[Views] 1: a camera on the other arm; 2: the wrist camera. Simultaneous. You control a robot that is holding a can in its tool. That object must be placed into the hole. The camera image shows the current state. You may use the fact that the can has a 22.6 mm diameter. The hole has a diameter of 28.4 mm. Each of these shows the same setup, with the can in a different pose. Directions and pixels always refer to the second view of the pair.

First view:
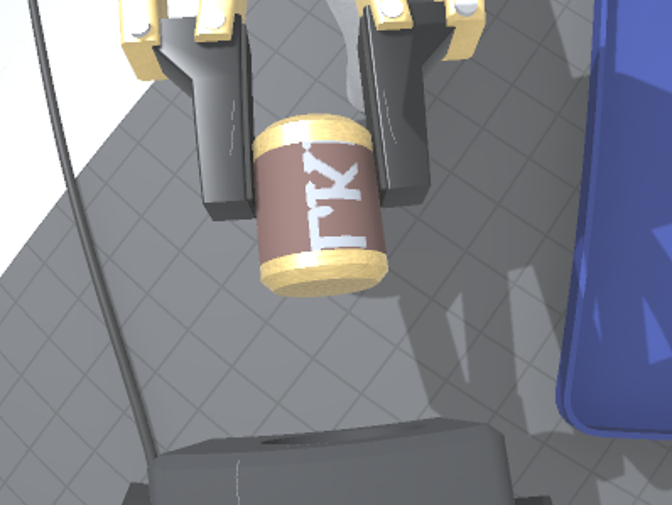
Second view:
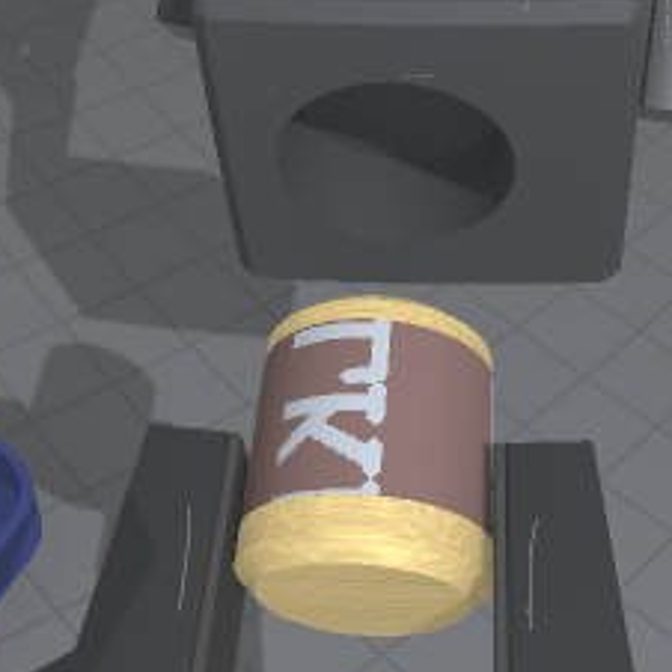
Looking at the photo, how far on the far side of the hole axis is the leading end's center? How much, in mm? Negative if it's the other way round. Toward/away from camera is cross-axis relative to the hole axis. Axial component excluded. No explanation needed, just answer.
0
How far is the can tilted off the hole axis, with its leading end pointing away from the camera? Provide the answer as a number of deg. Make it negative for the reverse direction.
0.0
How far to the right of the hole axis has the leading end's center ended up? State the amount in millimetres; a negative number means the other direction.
0
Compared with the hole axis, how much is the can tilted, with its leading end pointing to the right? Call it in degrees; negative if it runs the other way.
0.0

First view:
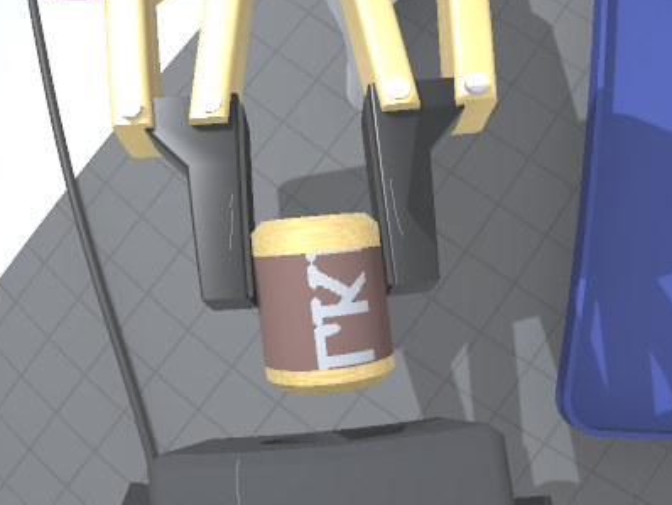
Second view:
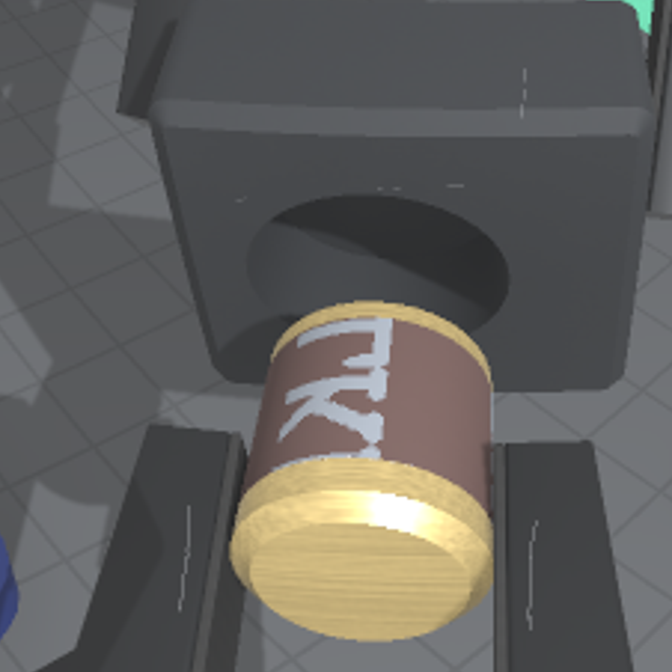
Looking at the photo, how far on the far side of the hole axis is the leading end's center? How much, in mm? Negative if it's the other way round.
4
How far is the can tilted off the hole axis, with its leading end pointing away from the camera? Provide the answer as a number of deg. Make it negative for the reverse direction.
13.0
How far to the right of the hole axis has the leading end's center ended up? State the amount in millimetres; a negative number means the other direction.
1
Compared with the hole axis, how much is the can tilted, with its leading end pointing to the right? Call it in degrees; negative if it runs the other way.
1.0
